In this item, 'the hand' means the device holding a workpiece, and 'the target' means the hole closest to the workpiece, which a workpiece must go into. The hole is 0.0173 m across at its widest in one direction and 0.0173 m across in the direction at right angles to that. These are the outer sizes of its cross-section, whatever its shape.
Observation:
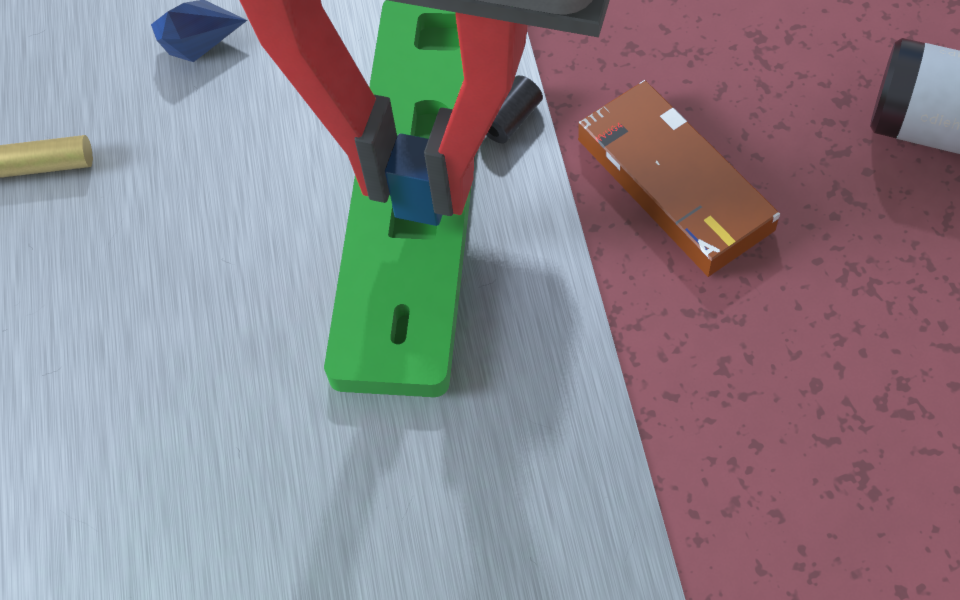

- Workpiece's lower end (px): (422, 202)
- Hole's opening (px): (414, 218)
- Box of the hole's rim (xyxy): [387, 197, 440, 239]
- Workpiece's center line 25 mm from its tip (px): (415, 162)
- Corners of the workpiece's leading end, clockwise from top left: (407, 179), (451, 187), (438, 226), (393, 217)
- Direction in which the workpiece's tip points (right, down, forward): [0.06, 0.47, 0.88]
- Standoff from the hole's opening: 10.8 mm
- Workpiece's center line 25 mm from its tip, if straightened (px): (415, 162)
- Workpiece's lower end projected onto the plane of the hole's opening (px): (425, 218)
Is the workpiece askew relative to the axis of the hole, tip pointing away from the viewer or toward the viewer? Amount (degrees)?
0 deg
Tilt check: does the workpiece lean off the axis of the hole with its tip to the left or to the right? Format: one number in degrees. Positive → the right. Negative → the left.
0
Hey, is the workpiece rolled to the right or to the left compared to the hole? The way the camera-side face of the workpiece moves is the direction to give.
Left
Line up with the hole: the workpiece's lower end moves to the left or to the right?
Left
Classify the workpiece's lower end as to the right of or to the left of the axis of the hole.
Right
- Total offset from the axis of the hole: 4.2 mm
